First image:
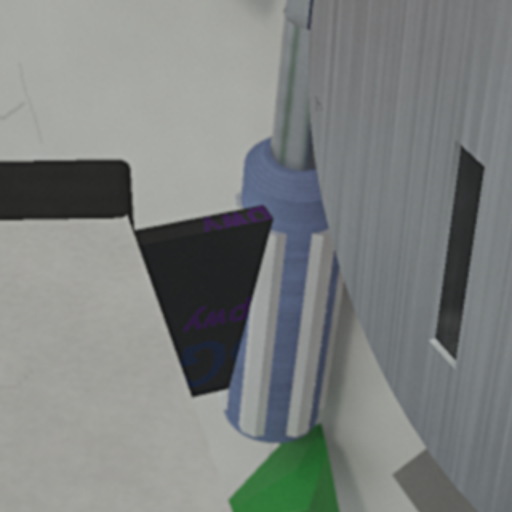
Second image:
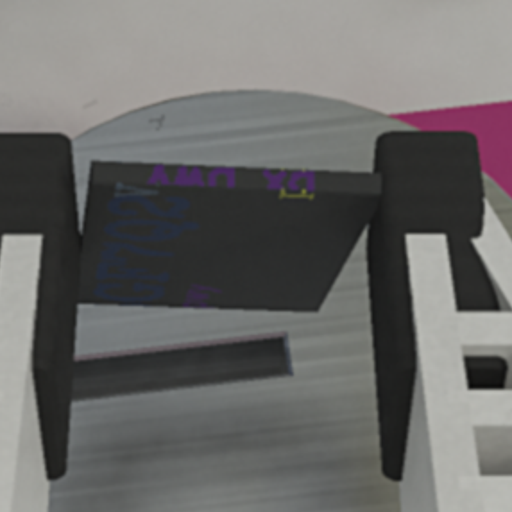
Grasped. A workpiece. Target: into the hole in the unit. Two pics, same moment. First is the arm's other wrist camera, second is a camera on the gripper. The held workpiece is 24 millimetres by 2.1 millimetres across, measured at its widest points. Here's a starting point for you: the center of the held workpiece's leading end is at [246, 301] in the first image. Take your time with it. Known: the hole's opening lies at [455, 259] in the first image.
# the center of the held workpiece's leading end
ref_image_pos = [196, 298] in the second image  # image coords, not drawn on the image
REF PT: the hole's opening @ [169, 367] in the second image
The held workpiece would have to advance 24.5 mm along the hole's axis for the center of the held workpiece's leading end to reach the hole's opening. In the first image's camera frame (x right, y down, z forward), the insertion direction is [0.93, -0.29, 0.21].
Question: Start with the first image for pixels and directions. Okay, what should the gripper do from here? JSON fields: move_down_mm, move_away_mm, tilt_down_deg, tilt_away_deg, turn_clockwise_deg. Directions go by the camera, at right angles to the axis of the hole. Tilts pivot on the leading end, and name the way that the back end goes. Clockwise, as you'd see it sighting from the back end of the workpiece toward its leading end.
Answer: {"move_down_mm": 2.3, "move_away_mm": 2.5, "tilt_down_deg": 5, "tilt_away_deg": 5, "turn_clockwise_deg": -7}
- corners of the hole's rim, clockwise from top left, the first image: [457, 145], [481, 168], [452, 363], [431, 339]
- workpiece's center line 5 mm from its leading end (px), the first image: [202, 310]
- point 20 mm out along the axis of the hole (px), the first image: [285, 313]
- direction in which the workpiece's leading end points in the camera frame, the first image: [0.94, -0.20, 0.29]
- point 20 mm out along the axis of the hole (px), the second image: [163, 315]
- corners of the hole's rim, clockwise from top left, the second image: [50, 362], [283, 335], [289, 372], [53, 400]
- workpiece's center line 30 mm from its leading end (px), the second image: [235, 186]
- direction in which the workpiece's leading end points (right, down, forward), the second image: [-0.10, 0.35, 0.93]
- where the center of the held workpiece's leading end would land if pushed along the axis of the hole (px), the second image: [199, 365]
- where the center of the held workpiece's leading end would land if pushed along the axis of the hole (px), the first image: [459, 234]
